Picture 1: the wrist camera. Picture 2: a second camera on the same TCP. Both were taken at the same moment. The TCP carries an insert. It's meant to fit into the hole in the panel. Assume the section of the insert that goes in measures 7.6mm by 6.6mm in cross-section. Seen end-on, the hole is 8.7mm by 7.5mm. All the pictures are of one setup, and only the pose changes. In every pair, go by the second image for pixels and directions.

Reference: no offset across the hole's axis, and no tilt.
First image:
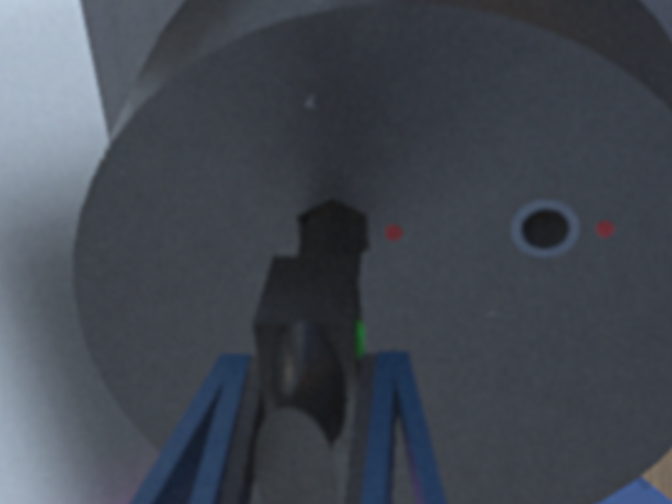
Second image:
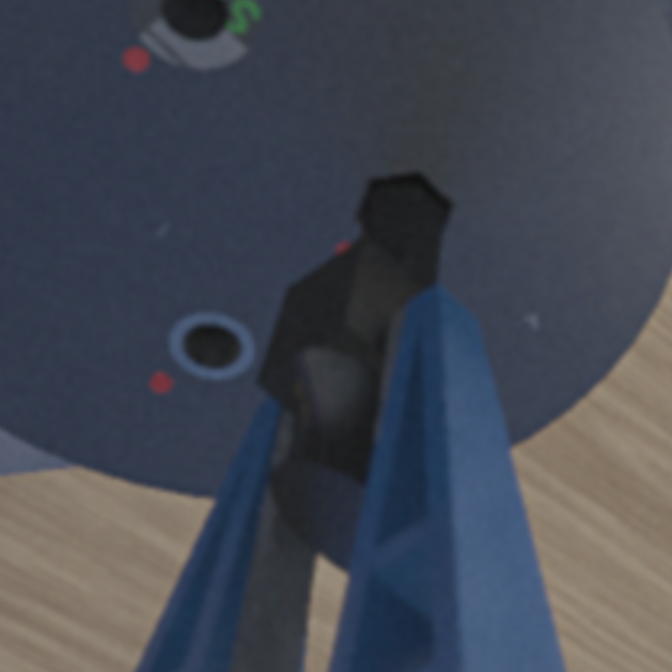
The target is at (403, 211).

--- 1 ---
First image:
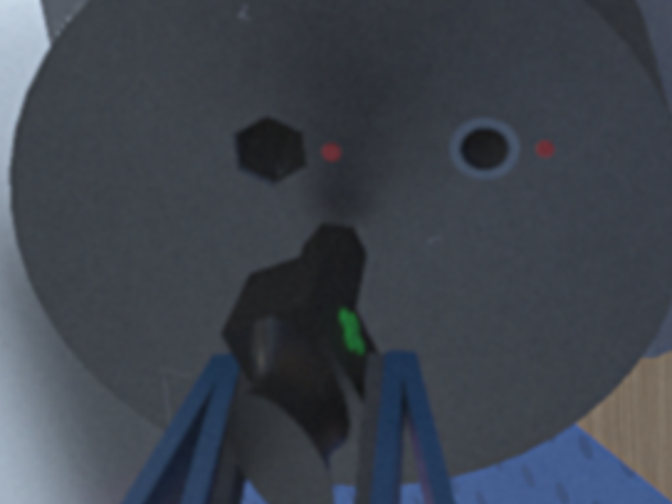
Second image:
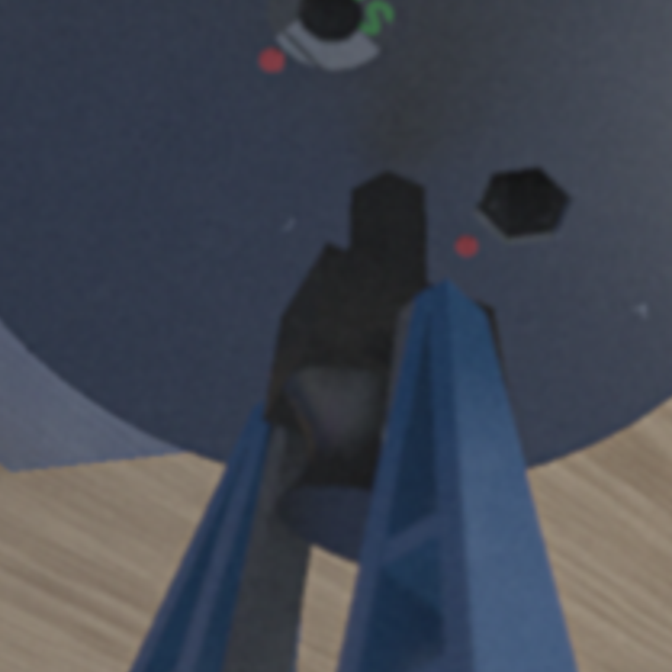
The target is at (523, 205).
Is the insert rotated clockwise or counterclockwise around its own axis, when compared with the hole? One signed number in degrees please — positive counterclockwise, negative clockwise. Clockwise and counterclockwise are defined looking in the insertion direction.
+21
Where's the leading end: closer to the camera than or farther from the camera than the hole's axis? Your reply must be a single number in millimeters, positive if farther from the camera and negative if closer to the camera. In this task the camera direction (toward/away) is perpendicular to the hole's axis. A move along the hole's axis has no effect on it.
-2.5
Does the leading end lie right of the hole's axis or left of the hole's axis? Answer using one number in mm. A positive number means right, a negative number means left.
-12.1
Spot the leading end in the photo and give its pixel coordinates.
(389, 202)
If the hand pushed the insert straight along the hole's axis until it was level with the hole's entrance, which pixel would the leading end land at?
(392, 174)

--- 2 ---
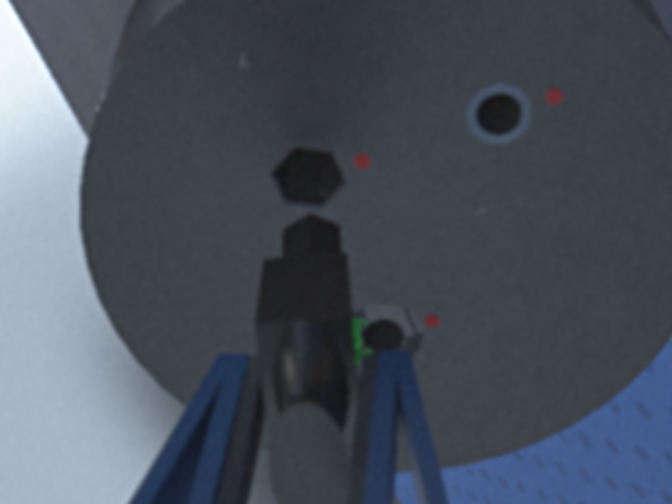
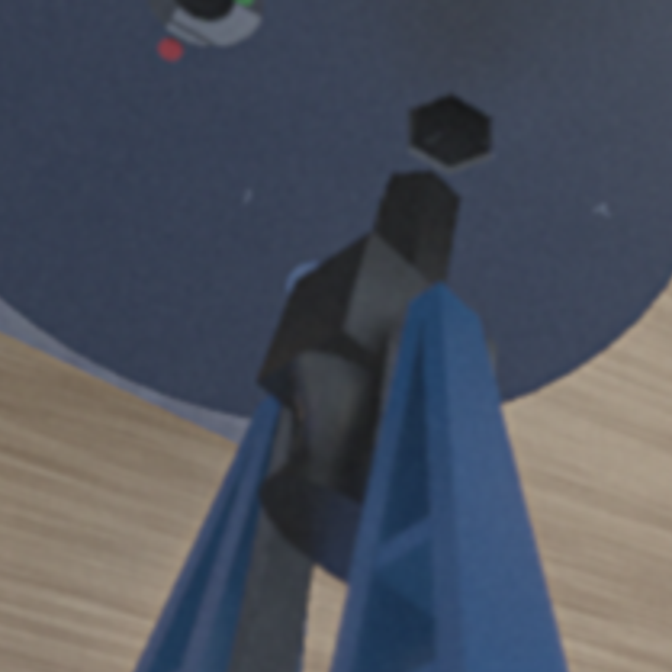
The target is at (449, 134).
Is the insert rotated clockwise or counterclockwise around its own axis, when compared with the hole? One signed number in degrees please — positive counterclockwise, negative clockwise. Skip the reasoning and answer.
-17
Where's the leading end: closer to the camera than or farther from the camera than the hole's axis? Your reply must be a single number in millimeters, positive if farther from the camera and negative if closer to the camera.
-0.7
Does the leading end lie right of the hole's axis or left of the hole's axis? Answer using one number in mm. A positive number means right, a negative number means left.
-1.5
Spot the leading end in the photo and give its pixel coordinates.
(420, 198)
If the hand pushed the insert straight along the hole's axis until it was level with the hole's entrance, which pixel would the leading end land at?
(435, 125)
